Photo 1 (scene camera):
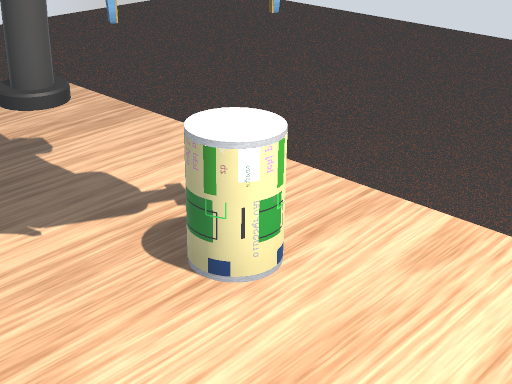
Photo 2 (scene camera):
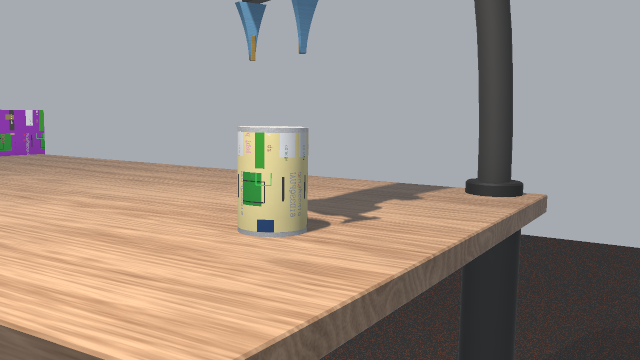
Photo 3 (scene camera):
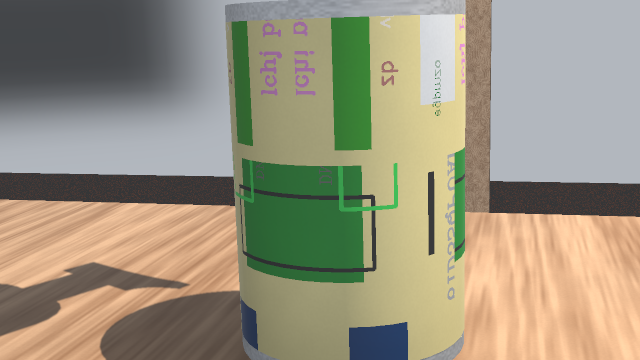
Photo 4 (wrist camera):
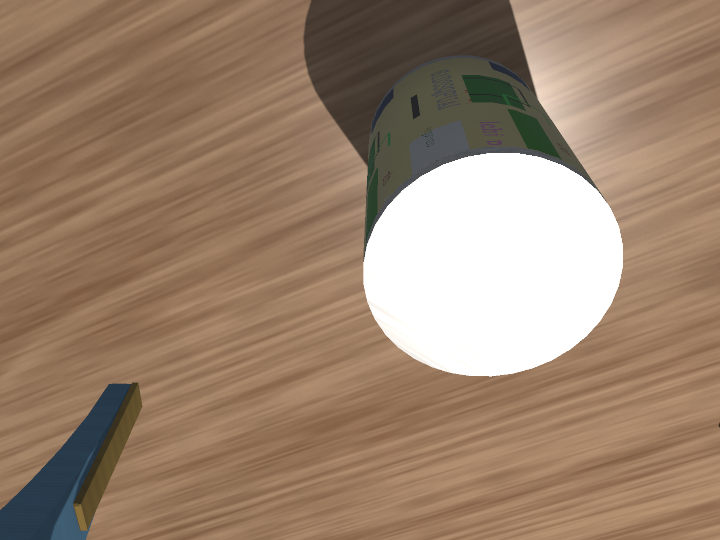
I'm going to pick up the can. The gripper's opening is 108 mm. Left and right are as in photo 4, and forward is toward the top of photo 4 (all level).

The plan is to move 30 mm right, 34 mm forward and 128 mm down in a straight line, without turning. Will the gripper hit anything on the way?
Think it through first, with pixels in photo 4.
Path of the gripper's tip: [429, 403] to [506, 56]
Height above the table: 184 mm to 56 mm
Nothing is in the way.
Answer: No
